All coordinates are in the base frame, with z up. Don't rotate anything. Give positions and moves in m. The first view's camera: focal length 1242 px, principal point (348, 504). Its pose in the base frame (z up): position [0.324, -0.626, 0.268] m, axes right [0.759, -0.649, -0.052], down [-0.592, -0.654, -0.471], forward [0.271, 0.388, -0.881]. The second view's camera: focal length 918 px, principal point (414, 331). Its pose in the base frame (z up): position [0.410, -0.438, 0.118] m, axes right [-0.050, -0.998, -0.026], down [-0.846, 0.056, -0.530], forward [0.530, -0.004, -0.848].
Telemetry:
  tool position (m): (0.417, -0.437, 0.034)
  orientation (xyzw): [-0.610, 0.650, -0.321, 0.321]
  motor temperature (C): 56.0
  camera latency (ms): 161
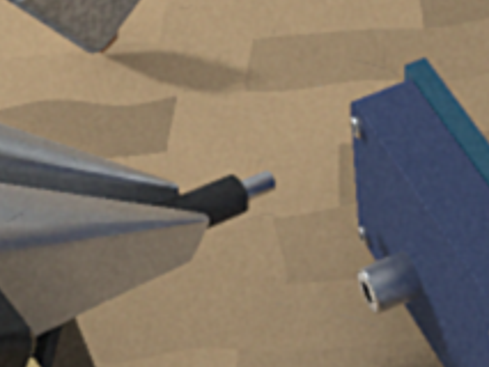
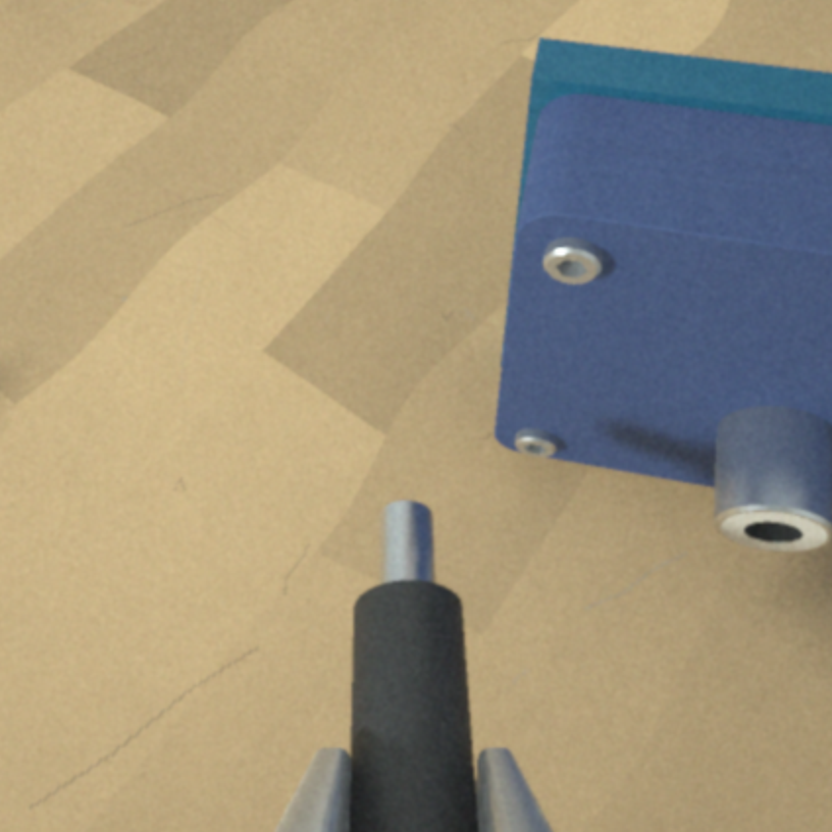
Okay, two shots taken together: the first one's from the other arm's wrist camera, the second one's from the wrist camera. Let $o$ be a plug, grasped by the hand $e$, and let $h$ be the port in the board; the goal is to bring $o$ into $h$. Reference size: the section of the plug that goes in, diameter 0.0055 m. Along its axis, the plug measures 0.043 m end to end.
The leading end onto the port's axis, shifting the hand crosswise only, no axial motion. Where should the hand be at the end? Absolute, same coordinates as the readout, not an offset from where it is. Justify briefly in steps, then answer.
Now at (0.417, -0.437, 0.034)
Move by (-0.010, -0.037, -0.007)
x: 0.417 - 0.010 = 0.407
y: -0.437 - 0.037 = -0.474
z: 0.034 - 0.007 = 0.027
=> (0.407, -0.474, 0.027)
